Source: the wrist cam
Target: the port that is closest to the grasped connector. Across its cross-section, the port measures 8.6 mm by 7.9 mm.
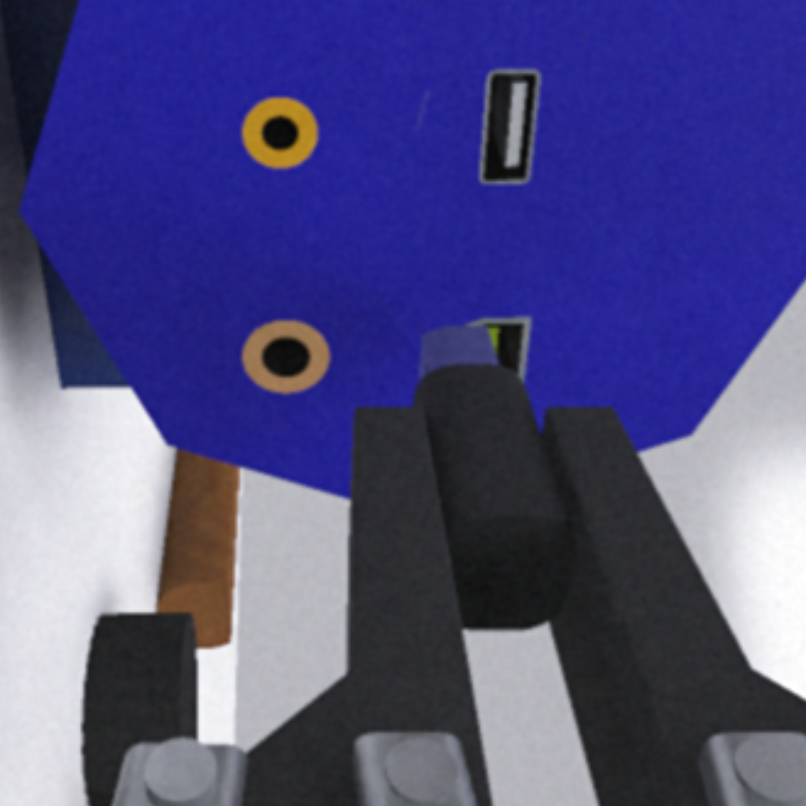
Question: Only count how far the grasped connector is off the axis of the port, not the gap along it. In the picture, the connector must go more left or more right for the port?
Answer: More right
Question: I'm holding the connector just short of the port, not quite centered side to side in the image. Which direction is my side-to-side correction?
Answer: Rightward.
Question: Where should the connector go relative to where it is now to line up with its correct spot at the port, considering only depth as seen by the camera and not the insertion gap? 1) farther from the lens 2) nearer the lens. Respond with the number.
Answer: 1
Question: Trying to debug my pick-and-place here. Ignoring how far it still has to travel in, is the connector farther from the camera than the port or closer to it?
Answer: Closer
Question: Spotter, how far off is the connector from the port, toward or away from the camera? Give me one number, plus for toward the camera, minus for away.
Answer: +6 mm
